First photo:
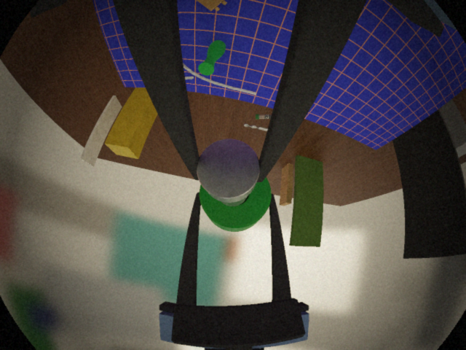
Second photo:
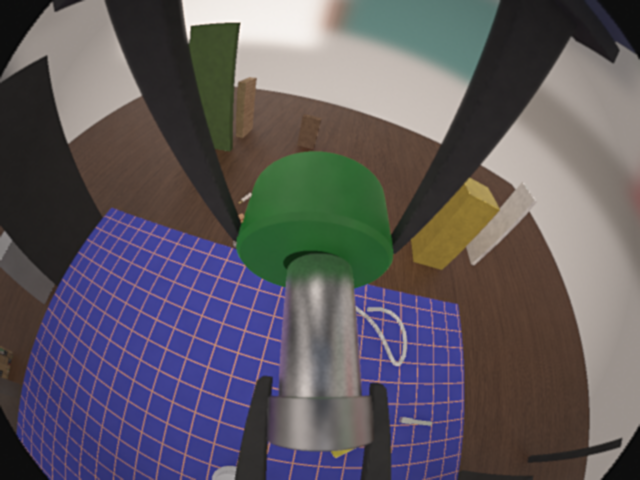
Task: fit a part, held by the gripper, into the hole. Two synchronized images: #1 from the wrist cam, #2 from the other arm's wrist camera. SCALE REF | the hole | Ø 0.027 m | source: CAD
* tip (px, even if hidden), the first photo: (232, 191)
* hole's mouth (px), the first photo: (234, 191)
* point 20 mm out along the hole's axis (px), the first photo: (235, 182)
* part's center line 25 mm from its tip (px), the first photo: (231, 185)
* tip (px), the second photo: (319, 269)
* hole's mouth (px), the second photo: (314, 266)
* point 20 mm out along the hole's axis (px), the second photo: (311, 312)
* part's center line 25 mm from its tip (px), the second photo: (319, 327)
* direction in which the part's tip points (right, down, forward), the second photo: [-0.01, -0.76, 0.65]
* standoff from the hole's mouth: 0.19 cm
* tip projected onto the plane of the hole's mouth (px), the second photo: (320, 265)
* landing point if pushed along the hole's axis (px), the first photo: (232, 192)

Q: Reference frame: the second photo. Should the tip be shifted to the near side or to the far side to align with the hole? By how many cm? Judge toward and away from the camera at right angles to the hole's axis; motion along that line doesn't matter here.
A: far side, 0.11 cm

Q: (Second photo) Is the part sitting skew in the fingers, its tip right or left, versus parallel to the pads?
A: left

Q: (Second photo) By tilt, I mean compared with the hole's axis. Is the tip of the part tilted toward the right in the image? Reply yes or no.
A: no

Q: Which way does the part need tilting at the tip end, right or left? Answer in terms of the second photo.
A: Right

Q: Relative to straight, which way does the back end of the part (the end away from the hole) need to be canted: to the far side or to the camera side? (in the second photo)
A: Far side

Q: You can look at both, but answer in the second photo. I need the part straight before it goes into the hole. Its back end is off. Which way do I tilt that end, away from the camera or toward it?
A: Away from the camera.
